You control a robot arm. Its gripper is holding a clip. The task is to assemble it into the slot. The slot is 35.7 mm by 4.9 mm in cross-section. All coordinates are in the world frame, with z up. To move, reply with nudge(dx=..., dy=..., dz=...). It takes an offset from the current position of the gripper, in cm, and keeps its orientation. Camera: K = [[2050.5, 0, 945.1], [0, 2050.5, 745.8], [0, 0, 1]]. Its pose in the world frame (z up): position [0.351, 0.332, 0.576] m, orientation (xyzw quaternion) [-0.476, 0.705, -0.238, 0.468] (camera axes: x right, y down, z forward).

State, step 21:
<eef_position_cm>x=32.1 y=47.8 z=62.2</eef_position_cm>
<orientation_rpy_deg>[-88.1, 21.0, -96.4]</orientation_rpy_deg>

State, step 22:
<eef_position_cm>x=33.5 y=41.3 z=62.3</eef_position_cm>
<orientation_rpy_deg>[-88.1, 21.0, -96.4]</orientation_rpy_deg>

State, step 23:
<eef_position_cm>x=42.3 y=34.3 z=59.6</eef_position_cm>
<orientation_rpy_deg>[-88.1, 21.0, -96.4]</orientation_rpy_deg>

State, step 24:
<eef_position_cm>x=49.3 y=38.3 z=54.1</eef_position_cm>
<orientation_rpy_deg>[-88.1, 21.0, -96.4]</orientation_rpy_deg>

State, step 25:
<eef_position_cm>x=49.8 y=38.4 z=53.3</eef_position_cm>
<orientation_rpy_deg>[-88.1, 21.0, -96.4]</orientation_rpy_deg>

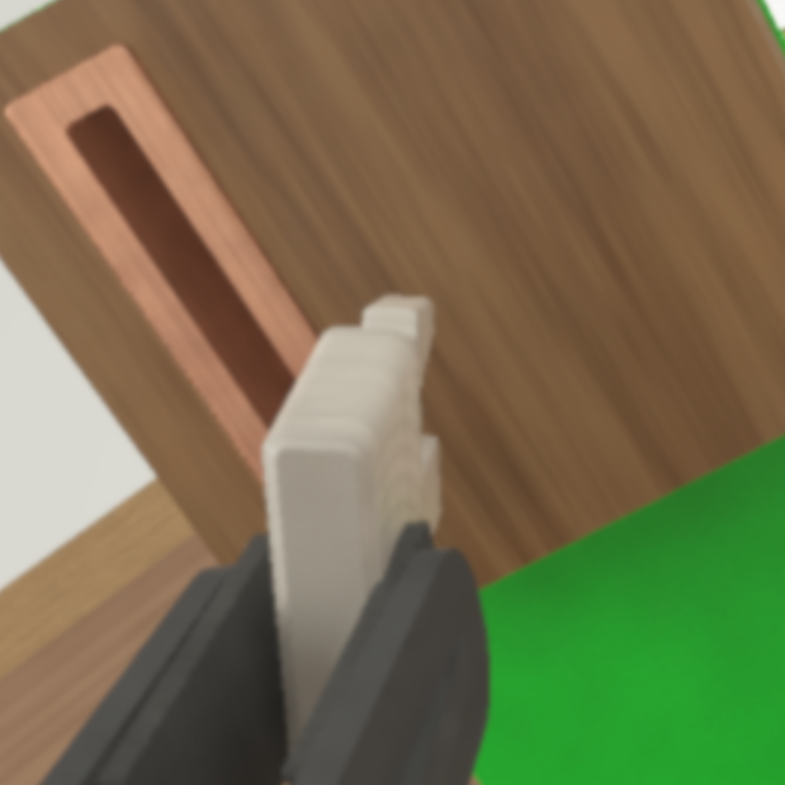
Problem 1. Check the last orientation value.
[-88.1, 21.0, -96.4]
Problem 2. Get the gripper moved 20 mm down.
nudge(dx=0.0, dy=0.0, dz=-2.0)
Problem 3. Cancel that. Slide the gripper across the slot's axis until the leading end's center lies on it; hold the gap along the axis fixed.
nudge(dx=0.0, dy=0.9, dz=2.0)
